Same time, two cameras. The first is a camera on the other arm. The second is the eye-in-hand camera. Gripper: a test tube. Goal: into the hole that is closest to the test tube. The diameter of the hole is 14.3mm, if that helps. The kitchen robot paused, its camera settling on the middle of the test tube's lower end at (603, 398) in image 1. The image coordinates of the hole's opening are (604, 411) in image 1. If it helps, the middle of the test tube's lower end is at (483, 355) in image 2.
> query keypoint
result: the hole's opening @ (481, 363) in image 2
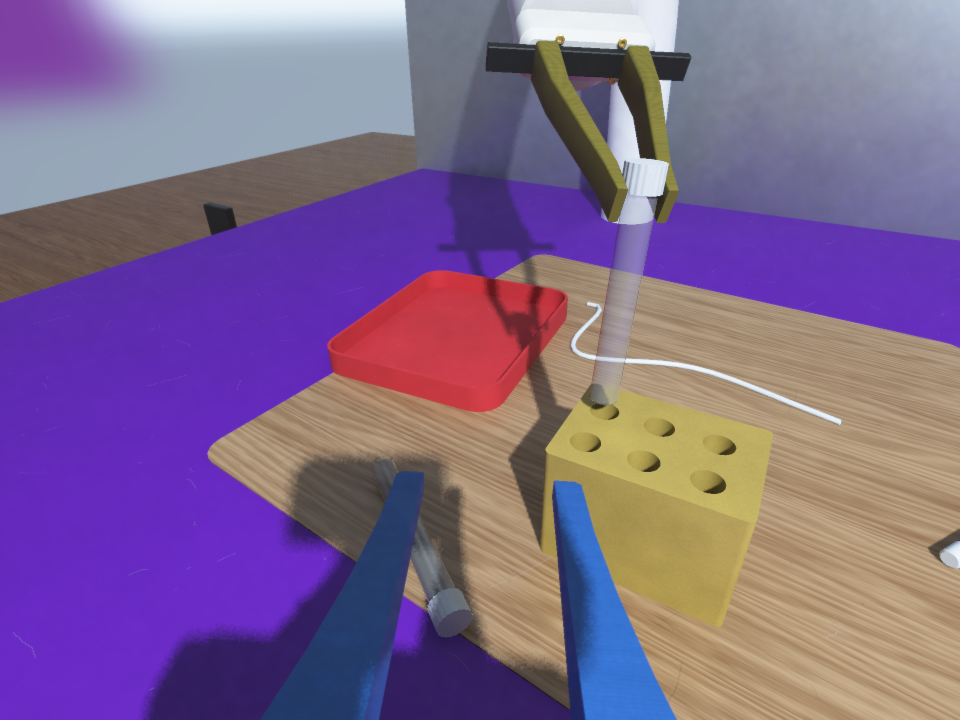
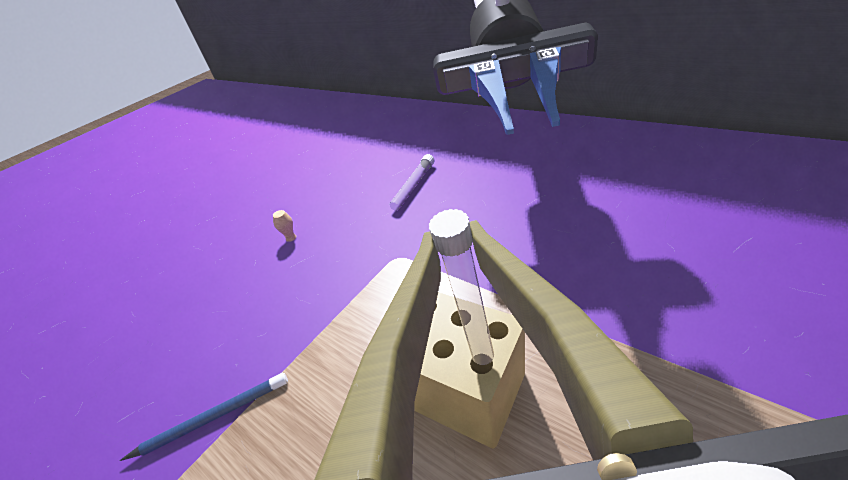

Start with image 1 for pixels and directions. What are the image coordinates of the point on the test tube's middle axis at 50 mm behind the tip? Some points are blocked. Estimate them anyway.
(620, 304)

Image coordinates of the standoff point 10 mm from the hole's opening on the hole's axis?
(606, 394)

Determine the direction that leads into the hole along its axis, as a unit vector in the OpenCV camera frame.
[0.02, 0.86, 0.51]

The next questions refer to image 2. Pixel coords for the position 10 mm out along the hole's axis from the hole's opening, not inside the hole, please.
(480, 354)

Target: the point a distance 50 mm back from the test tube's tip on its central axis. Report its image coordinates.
(470, 307)

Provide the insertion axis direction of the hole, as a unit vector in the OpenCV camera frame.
[0.16, 0.74, 0.65]

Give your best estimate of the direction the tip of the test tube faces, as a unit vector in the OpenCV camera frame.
[0.23, 0.70, 0.68]

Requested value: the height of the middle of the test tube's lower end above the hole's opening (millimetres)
8 mm

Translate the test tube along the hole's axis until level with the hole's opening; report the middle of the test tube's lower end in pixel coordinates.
(483, 362)

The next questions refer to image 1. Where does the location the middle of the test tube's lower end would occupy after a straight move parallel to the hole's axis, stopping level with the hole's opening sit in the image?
(601, 412)

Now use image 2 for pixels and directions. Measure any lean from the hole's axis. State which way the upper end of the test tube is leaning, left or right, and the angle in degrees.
Left, 4 degrees

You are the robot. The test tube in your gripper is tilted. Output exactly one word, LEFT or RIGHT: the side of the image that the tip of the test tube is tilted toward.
RIGHT

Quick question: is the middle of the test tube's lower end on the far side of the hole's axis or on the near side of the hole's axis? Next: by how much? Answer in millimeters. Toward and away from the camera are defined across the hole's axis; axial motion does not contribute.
far side, 1 mm

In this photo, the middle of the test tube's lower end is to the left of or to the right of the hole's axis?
right

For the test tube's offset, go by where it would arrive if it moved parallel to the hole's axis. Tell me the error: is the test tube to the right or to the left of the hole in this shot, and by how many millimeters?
To the right, 2 millimeters

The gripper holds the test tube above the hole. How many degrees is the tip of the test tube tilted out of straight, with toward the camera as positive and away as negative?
-3°

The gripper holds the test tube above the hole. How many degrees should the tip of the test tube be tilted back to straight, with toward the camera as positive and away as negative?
+3°
